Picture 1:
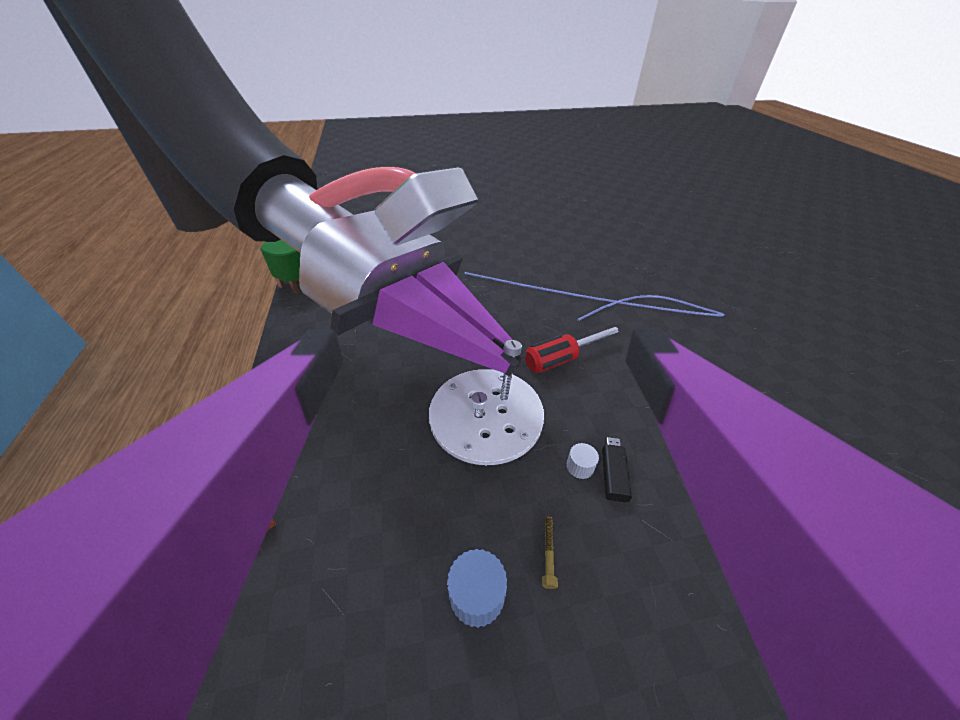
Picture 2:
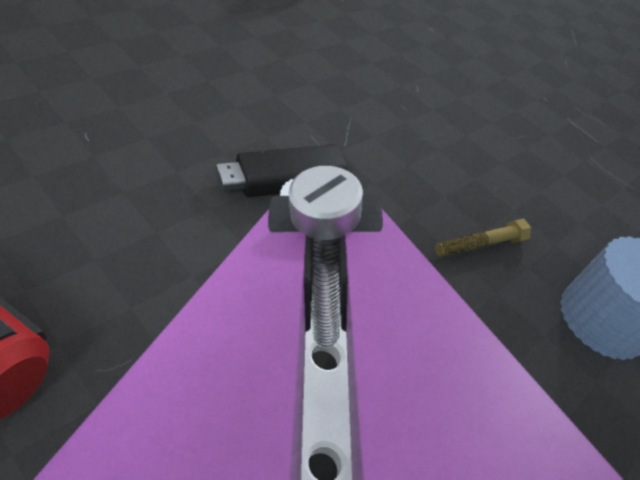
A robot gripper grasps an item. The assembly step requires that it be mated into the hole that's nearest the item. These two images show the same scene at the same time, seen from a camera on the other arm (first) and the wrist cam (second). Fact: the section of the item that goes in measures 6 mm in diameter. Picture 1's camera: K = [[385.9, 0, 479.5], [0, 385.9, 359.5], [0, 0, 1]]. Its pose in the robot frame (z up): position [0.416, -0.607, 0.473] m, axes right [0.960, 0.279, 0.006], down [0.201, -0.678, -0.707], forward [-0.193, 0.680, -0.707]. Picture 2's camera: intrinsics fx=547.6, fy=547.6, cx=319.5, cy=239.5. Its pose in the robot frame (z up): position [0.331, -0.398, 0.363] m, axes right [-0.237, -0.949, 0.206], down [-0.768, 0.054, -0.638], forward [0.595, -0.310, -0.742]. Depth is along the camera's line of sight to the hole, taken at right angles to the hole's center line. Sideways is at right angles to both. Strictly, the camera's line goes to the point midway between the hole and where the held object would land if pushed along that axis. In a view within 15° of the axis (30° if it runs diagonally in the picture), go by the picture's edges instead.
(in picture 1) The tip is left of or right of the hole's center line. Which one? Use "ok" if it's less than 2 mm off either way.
ok
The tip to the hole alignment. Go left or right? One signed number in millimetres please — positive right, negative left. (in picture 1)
-0.3
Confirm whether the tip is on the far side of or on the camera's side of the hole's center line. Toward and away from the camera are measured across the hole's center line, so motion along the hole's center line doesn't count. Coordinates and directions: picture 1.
Far side
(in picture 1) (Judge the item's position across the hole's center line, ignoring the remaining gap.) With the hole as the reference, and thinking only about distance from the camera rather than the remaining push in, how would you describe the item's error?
Further from the camera than the target
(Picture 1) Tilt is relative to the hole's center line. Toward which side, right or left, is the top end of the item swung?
right
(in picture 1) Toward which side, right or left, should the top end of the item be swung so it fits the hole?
left
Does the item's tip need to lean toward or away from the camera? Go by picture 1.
It needs to lean away from the camera.
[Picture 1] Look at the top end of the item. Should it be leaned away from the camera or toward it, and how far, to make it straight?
Toward the camera, 12 degrees
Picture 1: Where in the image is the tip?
(503, 398)
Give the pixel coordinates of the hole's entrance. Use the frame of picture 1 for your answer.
(502, 408)
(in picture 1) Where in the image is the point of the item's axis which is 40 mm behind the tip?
(512, 350)
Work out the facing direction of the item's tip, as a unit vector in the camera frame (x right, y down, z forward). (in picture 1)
[-0.10, 0.83, 0.55]
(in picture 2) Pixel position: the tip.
(326, 336)
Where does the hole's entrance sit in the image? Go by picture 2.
(327, 354)
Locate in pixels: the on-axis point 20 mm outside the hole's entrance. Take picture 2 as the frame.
(348, 307)
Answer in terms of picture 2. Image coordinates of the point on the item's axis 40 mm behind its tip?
(325, 210)
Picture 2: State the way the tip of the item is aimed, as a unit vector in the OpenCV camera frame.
[0.01, 0.64, 0.77]
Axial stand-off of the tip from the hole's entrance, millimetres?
8.9 mm
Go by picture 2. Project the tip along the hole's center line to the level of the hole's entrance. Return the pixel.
(317, 355)
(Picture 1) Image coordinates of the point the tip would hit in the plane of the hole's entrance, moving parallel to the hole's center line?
(503, 406)
